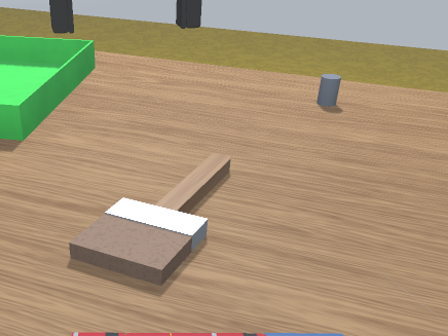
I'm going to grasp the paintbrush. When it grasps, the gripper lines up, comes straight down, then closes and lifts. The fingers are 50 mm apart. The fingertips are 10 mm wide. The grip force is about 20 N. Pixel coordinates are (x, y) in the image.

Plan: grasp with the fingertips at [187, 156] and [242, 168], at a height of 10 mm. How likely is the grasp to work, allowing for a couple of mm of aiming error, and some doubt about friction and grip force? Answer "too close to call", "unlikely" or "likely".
too close to call
